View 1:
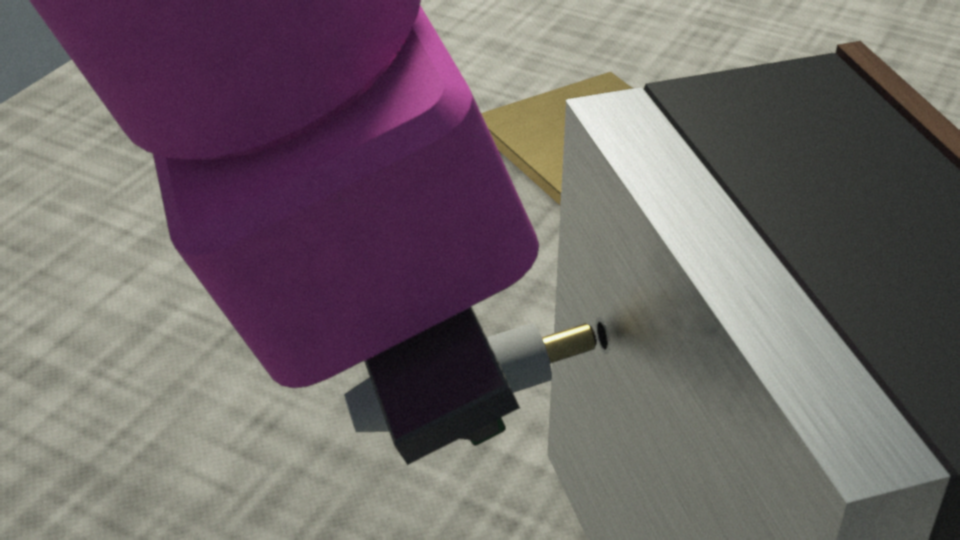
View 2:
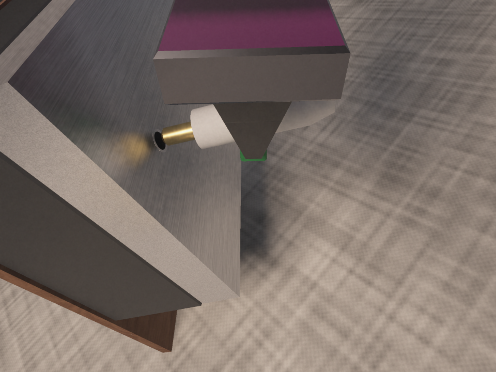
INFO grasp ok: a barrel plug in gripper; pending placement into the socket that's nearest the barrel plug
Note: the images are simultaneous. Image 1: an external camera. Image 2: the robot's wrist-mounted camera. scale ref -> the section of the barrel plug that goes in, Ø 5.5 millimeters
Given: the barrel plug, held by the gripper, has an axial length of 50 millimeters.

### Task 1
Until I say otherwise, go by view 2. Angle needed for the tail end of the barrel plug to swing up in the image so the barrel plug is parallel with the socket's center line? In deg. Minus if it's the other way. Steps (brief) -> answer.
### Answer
Tip at [164, 137]
30 mm back along its center line: [261, 114]
If it were straight, that would be at [257, 104]
The difference has a component of 10.7 px down in the image
At about 3.66 px/mm, that's 10.7 / 3.66 = 2.9 mm
Its tail end leans asin(2.9 / 30) = 6° that way, so its tip points up in the image
=> 6
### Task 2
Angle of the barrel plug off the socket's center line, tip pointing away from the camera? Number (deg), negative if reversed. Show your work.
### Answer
If it were straight, the barrel plug would be seen about 63° from end-on
It's seen about 67° from end-on
Its tail end leans 67 - 63 = 4° farther from the camera, so its tip points closer to the camera
=> -4
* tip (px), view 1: [593, 335]
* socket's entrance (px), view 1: [602, 335]
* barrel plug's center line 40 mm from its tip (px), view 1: [399, 397]
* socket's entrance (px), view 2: [159, 140]
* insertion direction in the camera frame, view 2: [-0.92, 0.26, 0.29]
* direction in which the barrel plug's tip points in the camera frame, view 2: [-0.96, 0.19, 0.19]
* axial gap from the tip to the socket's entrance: 1.9 mm
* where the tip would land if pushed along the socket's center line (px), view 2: [158, 139]
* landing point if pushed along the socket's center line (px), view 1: [602, 333]
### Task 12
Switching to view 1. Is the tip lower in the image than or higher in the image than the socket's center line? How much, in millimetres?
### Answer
higher, 0.5 mm
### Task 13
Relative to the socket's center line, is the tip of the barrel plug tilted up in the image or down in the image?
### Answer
up
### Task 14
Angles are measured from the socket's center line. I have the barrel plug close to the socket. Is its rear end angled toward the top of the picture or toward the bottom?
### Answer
Bottom
